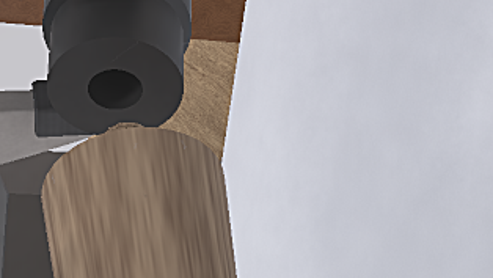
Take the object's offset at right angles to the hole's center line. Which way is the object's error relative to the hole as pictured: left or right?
Right

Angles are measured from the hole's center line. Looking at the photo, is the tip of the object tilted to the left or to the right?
To the left.

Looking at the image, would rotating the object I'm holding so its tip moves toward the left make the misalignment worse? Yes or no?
Yes

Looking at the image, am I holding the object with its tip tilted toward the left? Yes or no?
Yes
